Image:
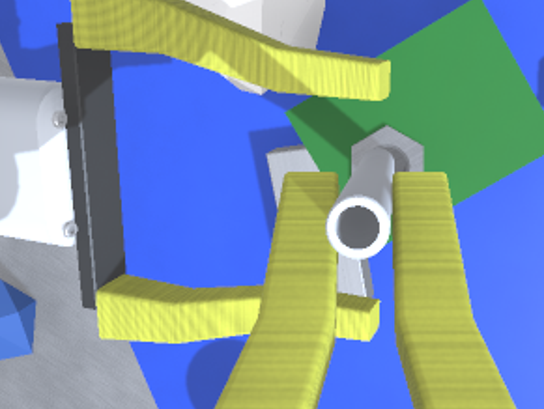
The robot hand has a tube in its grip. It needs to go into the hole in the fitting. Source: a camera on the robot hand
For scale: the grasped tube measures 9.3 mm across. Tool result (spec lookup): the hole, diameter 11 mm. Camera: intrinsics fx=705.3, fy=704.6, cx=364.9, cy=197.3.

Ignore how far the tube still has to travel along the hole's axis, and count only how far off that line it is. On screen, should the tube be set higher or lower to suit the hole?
lower
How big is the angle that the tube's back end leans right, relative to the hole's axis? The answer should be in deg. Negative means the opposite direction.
0
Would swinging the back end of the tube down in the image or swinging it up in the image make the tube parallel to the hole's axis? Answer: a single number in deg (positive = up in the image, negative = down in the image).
-1
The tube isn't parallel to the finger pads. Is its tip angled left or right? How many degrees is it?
right, 3°
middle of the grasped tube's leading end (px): (377, 164)
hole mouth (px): (387, 166)
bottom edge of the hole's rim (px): (387, 186)
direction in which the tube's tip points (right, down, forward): [0.05, -0.14, 0.99]
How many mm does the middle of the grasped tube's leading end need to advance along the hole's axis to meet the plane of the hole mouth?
Hard to tell when looking along the axis: roughly 0 to 14 mm. A side view would help.
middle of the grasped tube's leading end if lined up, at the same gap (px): (387, 167)
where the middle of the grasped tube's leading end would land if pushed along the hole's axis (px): (378, 163)
